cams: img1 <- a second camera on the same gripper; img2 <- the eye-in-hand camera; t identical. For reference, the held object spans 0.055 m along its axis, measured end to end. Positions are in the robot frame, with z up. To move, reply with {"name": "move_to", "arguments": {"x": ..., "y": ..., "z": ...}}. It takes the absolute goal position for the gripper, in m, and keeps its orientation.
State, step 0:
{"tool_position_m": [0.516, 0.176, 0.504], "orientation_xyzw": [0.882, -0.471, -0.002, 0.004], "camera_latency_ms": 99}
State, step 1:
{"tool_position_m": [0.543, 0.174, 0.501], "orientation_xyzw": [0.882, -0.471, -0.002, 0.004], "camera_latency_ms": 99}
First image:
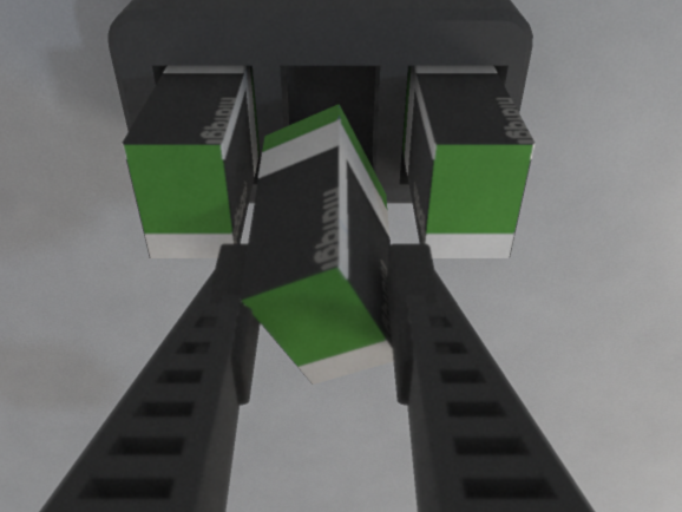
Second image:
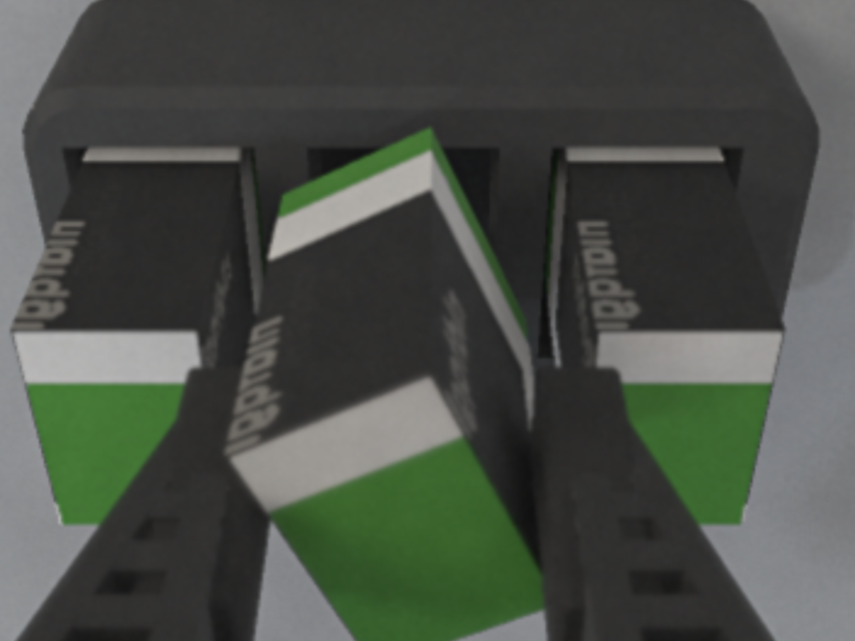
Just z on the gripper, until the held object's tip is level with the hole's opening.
{"name": "move_to", "arguments": {"x": 0.543, "y": 0.174, "z": 0.492}}
